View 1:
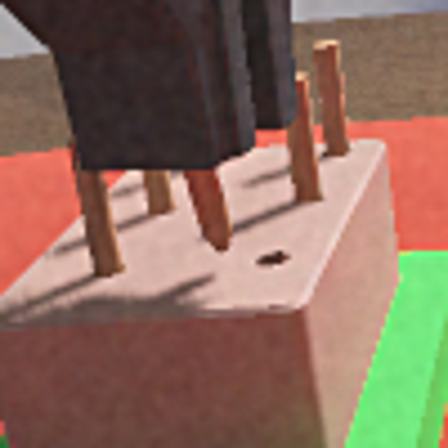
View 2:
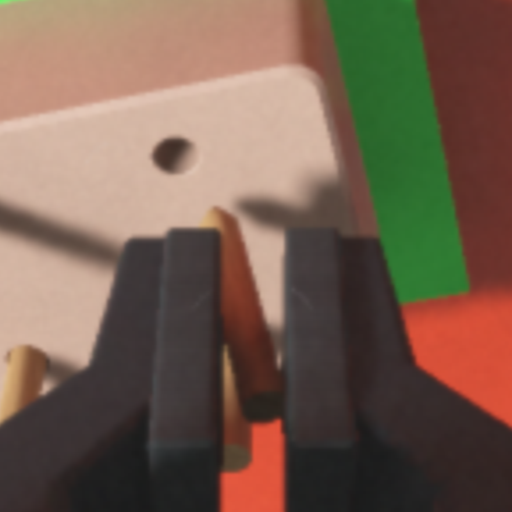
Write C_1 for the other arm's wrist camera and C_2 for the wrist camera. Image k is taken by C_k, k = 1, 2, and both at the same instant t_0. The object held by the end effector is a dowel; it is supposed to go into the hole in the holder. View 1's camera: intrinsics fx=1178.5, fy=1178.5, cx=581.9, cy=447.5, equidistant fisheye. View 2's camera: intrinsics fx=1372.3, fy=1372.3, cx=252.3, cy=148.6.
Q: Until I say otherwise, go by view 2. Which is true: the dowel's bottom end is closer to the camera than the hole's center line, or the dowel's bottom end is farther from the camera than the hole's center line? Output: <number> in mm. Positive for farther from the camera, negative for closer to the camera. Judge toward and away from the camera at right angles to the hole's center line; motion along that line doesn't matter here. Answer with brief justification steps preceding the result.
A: View 2: tip at (214, 212), hole at (176, 156)
View 1: tip at (223, 249), hole at (271, 258)
Let g be the gap along the axis, d the offset away from view 2's camera, and s the offset to the right in view 2
s ≈ 4.6 mm
In view 2 it looks 6.0 mm out along the axis: 0.6 g + 0.8 d - 0.02 s = 6.0
In view 1 it looks 2.6 mm out along the axis: 0.94 g + 0.2 d - 0.29 s = 2.6
Solving: g = 3.1 mm, d = 5.3 mm
Answer: +5.3
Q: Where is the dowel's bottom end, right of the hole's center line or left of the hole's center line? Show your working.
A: Tip at (214, 212), hole at (176, 156)
Gap along the axis ≈ 3.1 mm
Pushed straight in, it lands at (215, 195)
Its miss has a component of 40.8 px right
Scale that way ≈ 8.78 px/mm
Offset = 40.8 / 8.78 = 4.6 mm
Answer: right
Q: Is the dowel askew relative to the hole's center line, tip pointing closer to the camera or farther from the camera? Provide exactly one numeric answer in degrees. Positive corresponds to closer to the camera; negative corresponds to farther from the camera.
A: 0
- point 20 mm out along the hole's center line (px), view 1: (253, 130)
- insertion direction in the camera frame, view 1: [0.04, 0.85, 0.52]
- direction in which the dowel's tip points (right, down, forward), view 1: [0.10, 0.74, 0.66]
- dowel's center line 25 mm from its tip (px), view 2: (255, 371)
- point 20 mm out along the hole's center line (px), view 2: (167, 274)
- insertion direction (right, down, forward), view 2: [0.00, -0.59, 0.81]
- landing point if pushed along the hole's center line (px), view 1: (226, 269)
